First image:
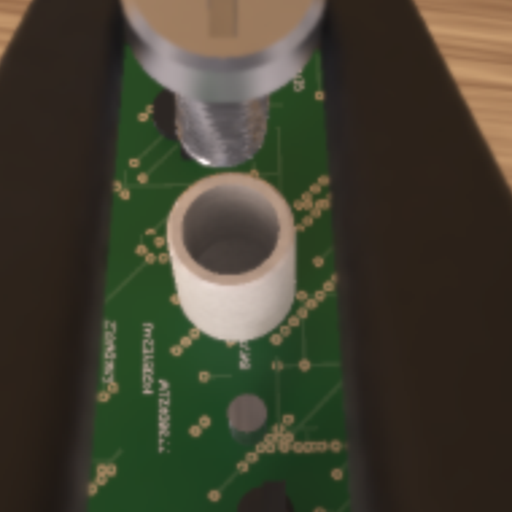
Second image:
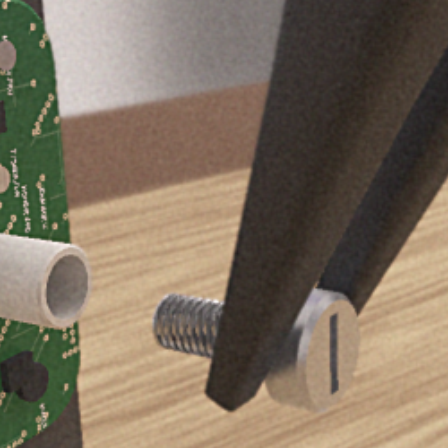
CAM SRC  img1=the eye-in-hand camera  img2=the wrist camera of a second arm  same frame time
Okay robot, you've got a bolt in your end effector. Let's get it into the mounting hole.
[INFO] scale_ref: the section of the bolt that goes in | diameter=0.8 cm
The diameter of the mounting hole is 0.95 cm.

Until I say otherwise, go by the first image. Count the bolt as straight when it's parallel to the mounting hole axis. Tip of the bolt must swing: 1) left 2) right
2
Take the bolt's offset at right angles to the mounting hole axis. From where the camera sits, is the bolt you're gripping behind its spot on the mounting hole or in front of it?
Behind
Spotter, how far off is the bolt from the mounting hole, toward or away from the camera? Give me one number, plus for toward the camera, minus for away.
-2.2 mm
